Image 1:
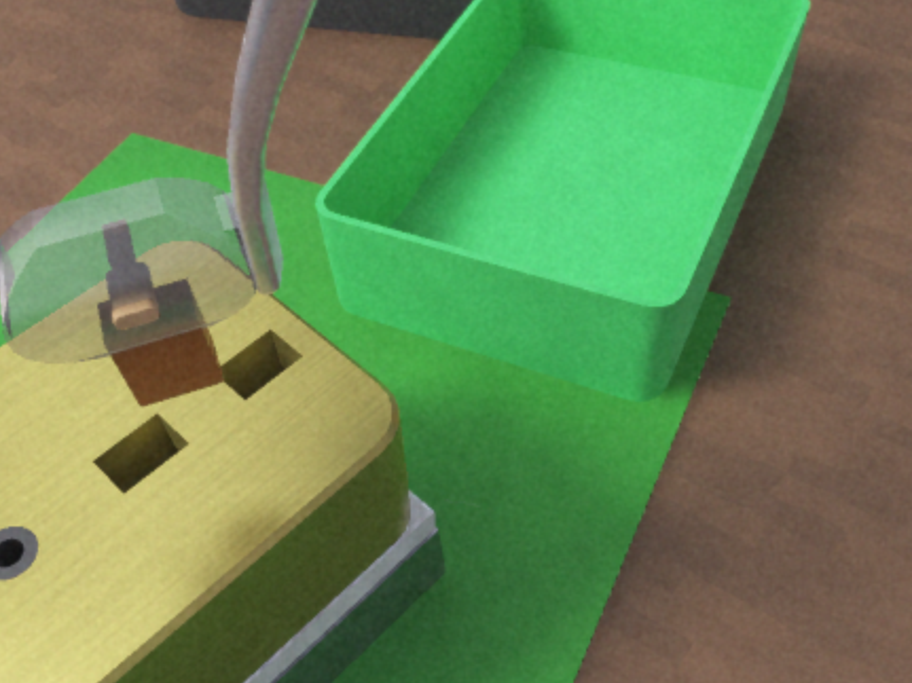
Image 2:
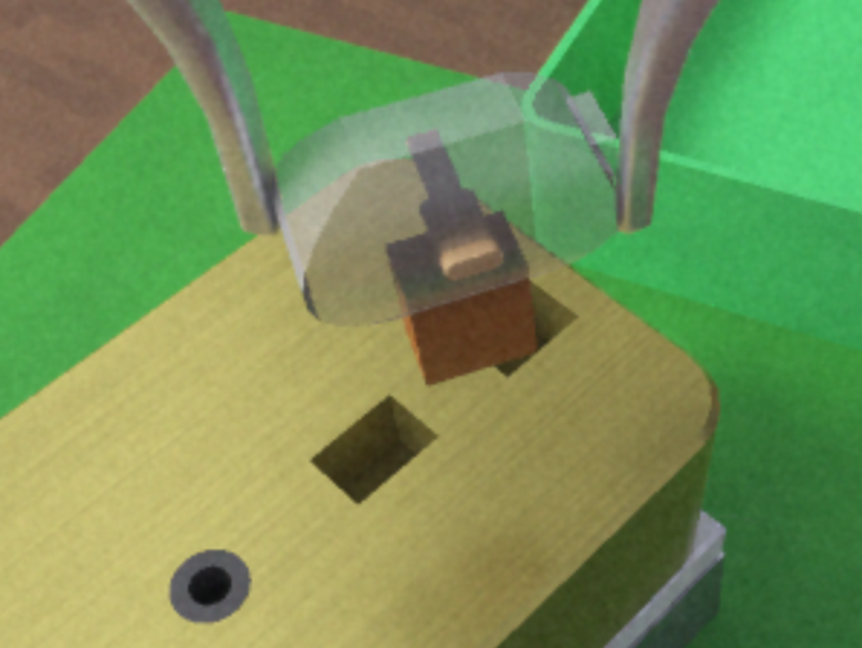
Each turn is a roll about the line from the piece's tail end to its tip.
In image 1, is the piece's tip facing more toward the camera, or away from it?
Away
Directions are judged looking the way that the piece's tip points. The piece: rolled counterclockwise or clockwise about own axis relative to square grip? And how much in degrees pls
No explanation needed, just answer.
18.3 degrees counterclockwise
